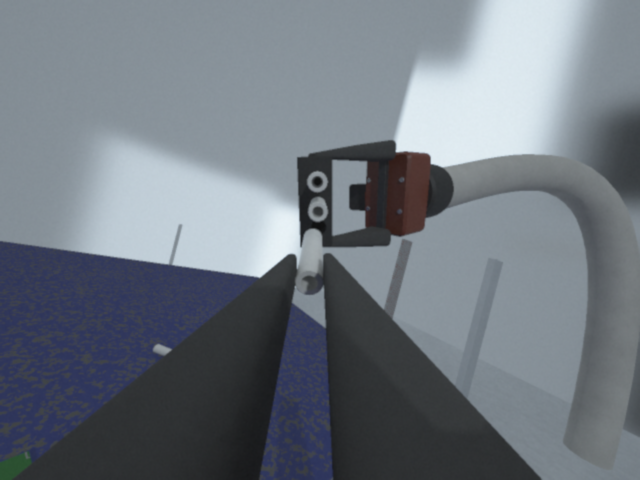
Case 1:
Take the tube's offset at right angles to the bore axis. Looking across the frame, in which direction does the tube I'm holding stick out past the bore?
To the left.
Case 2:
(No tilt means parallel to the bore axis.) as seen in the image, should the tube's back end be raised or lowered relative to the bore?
it should be raised.
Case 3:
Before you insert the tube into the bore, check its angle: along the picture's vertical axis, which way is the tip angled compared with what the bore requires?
Up
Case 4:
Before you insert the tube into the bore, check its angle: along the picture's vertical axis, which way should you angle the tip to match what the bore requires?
Down
